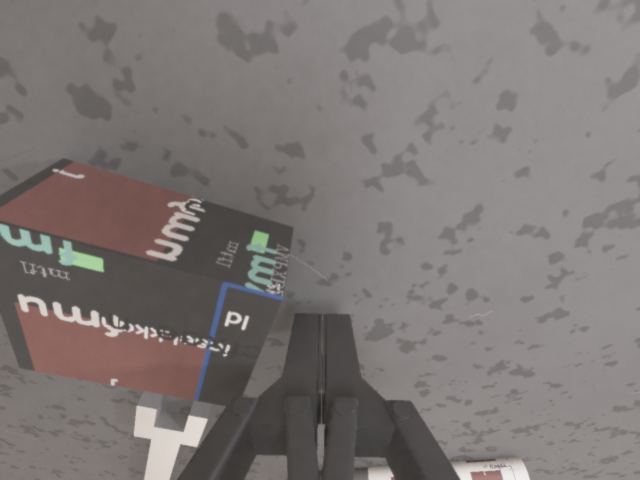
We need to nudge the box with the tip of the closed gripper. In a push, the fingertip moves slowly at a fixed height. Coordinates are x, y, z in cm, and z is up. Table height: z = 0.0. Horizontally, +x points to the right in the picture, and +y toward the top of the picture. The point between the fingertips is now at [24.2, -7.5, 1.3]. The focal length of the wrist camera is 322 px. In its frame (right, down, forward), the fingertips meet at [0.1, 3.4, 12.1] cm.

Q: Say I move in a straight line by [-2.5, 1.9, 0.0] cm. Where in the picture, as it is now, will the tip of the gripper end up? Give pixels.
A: [249, 294]

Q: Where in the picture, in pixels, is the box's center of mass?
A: [159, 296]

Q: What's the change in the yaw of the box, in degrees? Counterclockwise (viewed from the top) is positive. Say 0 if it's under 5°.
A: 15
